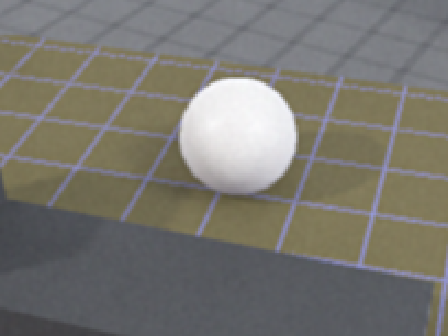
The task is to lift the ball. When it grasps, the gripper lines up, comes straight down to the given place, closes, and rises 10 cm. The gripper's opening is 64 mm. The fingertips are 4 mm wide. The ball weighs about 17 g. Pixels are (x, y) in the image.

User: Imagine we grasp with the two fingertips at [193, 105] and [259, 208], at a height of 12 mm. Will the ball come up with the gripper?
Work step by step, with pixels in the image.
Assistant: Way in: clear.
The fingers overlap it by 25 mm from their tips.
Width at the pads: 37 mm
Once gripped, the pads press on it head-on.
Weight: about 17 g
Center of mass: [238, 136], 5 mm horizontally from the middle of where it's gripped
The pads can hold that.
Answer: Yes.
